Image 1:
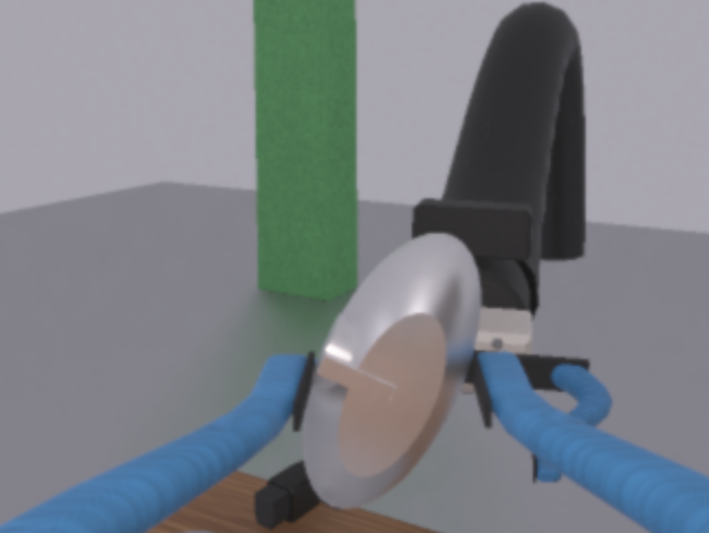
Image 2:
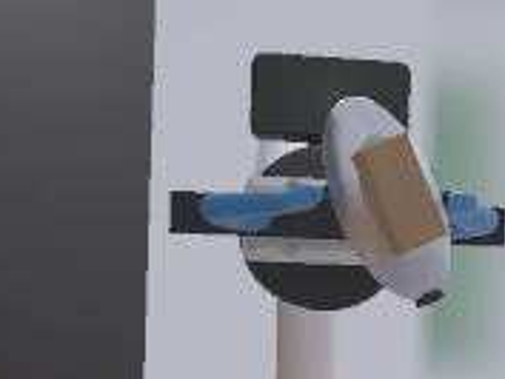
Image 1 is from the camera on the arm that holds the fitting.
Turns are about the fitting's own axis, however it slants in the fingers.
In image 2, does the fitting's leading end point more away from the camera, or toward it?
toward

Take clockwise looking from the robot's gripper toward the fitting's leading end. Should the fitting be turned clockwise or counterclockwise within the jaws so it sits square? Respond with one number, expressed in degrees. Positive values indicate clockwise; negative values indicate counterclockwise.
-25

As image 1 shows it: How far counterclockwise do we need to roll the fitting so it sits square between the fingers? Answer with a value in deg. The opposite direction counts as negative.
25
